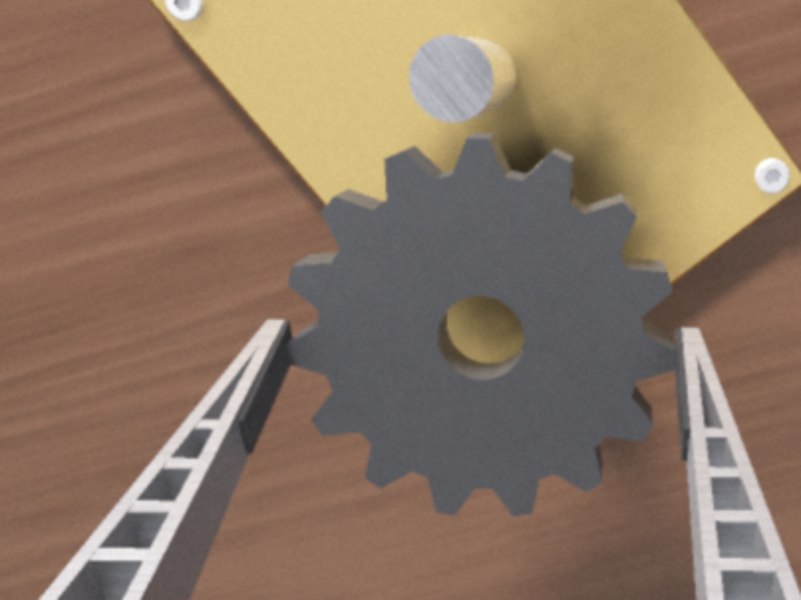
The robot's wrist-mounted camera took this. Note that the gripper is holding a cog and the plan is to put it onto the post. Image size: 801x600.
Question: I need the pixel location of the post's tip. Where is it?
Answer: [451, 79]

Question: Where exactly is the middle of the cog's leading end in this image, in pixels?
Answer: [487, 323]

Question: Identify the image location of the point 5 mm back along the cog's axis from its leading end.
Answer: [484, 331]

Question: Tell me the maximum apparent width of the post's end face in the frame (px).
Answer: 88

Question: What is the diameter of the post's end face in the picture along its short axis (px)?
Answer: 83

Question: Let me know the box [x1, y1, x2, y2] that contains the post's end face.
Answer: [409, 34, 493, 122]

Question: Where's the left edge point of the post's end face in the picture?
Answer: [409, 79]

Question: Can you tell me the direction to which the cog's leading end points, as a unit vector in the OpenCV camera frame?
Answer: [0.00, -0.28, 0.96]

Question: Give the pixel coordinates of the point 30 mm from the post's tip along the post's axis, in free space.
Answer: [414, 83]

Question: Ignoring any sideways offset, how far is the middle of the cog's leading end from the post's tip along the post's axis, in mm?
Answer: Can't tell exactly when looking along the axis: roughly 0 to 10 mm. A side view would help.

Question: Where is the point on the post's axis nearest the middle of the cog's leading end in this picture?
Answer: [449, 79]

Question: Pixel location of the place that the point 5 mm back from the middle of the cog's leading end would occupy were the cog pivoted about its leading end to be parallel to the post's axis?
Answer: [484, 331]

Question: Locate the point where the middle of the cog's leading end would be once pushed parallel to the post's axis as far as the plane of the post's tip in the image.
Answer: [489, 321]

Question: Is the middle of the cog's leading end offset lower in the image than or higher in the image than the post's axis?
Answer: Lower

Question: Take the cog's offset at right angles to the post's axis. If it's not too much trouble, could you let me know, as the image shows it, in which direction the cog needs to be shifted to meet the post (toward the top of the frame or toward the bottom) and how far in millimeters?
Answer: Toward the top of the frame, 38.0 mm

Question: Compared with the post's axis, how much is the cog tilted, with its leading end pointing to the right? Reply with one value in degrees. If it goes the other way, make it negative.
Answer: 0.0
